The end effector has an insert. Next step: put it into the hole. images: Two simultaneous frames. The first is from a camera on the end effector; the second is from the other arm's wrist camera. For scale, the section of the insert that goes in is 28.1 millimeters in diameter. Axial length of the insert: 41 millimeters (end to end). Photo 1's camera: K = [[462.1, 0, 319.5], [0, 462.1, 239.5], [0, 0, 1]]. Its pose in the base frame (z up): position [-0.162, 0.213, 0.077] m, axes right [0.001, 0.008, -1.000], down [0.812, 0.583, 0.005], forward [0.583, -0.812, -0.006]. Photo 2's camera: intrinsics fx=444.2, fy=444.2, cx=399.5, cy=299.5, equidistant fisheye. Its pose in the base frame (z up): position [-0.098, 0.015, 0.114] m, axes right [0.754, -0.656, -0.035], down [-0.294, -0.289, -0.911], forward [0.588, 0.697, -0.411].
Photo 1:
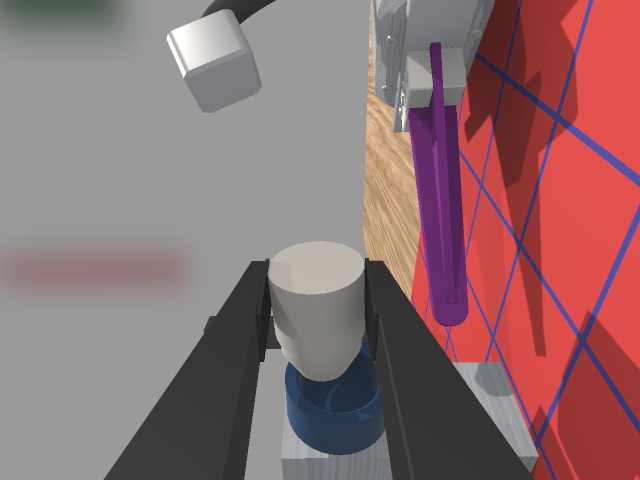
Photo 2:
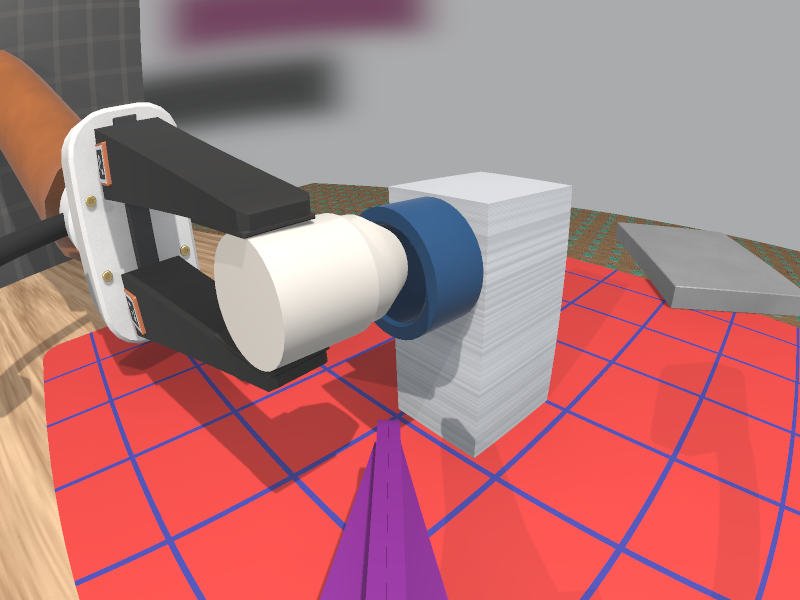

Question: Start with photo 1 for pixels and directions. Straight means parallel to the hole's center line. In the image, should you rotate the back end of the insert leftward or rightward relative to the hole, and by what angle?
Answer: Rightward, 4°
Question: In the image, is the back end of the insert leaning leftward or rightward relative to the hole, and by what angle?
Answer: Leftward, 4°
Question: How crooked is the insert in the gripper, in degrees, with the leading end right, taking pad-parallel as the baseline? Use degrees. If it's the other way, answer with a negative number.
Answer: 3
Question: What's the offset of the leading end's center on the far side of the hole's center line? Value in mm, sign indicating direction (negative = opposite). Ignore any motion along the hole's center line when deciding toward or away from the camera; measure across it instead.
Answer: 2.6
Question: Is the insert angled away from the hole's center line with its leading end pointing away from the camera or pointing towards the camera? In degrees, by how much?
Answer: Towards, 6°
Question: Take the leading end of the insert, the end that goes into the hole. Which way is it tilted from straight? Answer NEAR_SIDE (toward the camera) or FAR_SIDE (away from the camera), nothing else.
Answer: NEAR_SIDE
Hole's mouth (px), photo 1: (339,375)
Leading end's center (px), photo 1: (322,361)
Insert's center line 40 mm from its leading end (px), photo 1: (315,268)
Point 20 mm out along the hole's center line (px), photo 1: (340,336)
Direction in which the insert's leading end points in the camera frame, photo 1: [0.06, 0.87, 0.49]
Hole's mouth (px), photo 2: (387,275)
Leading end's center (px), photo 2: (382,261)
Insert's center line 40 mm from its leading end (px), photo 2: (250,301)
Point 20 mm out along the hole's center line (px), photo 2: (328,295)
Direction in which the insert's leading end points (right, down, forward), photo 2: [0.68, -0.27, 0.68]
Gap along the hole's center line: 4.0 mm
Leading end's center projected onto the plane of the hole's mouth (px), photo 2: (393,257)
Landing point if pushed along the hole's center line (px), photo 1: (322,369)
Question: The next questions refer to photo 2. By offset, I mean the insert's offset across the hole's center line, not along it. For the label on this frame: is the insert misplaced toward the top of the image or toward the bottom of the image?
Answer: Top
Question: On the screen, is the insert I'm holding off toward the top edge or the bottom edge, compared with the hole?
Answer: top
